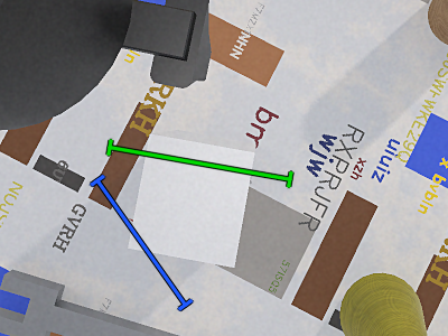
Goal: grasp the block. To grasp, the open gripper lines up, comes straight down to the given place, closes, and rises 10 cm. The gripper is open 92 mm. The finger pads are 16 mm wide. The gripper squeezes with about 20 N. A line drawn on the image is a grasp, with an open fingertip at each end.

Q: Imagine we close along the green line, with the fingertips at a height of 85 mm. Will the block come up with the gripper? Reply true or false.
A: false
